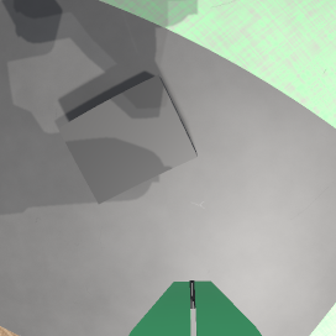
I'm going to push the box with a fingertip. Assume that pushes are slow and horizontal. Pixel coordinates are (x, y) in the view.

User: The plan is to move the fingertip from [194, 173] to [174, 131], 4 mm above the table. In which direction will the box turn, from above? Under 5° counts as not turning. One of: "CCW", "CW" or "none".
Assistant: CCW
